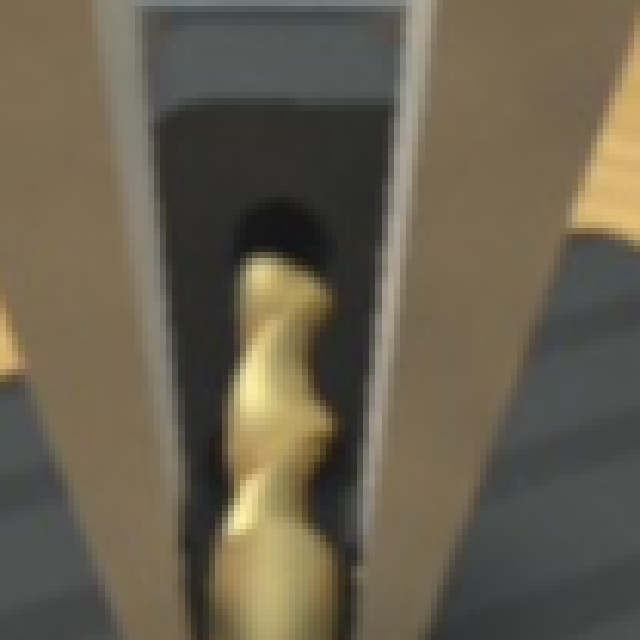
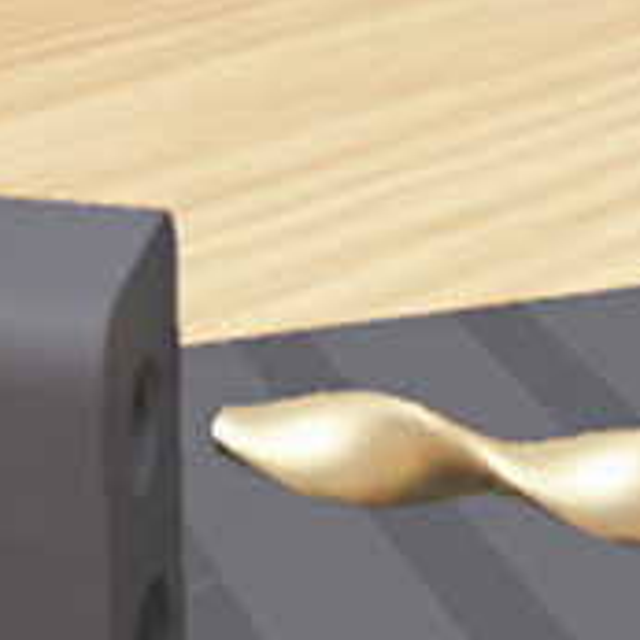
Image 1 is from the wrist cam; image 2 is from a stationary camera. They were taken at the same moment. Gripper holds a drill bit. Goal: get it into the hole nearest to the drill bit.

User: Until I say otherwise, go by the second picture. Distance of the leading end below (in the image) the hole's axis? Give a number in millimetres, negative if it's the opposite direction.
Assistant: -0.1
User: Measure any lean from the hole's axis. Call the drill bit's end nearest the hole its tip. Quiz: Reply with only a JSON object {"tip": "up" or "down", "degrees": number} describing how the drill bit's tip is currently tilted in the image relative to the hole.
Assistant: {"tip": "up", "degrees": 3}
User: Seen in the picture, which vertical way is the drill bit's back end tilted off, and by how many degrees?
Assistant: Down, 3°
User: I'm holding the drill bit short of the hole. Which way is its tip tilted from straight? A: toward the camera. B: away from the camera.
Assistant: B
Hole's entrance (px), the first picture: (281, 258)
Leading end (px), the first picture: (286, 288)
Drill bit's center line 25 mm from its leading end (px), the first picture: (282, 386)
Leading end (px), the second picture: (227, 431)
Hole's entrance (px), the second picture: (144, 425)
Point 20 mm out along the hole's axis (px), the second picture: (331, 441)
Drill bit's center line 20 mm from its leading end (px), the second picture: (413, 457)
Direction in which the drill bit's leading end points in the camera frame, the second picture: [-0.98, -0.15, 0.15]
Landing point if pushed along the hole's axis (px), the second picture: (144, 424)
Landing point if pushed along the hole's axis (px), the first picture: (283, 258)
